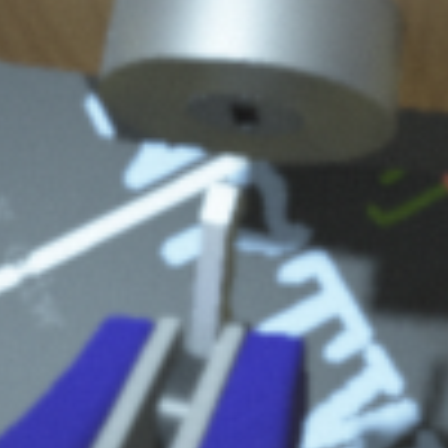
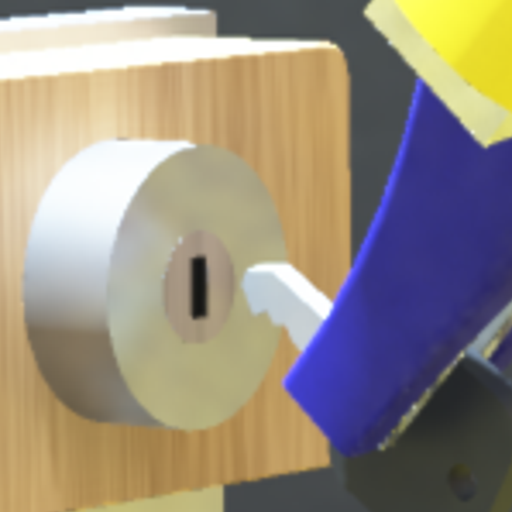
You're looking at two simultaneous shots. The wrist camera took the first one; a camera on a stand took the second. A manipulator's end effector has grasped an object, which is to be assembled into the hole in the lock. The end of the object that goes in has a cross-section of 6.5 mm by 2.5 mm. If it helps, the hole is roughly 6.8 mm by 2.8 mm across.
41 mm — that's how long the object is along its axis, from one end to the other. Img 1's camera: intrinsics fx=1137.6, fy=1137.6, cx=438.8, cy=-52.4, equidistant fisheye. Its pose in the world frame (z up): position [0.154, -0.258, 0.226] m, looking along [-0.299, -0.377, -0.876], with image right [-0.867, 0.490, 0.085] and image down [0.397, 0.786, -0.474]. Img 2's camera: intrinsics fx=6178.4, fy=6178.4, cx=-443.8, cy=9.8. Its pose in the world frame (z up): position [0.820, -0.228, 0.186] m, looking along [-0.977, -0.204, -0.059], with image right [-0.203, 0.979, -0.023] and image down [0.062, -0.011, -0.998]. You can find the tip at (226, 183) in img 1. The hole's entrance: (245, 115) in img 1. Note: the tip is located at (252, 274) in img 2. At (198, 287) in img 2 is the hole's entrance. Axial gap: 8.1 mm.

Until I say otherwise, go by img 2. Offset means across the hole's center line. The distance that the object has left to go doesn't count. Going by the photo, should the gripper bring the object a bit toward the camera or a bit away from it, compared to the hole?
A bit away from the camera, 1.0 mm.
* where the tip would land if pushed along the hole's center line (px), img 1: (236, 108)
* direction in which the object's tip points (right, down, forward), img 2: [-0.58, -0.57, 0.59]
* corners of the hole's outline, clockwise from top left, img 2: (190, 257), (206, 255), (207, 317), (191, 319)
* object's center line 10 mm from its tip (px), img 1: (217, 274)
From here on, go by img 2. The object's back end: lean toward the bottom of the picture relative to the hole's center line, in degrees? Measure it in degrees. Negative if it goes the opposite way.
+33
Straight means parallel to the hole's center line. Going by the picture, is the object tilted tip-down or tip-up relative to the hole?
tip-up
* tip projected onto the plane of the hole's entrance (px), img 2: (194, 270)
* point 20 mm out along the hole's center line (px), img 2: (344, 297)
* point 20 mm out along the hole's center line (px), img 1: (221, 302)
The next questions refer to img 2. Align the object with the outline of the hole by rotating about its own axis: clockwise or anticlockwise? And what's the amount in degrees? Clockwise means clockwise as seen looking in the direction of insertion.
8 degrees clockwise
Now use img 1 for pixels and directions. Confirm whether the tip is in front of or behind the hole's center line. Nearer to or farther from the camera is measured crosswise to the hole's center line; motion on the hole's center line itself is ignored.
in front
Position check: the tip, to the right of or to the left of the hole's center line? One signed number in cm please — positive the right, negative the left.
-0.10
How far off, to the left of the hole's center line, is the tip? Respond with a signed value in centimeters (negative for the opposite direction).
+0.10
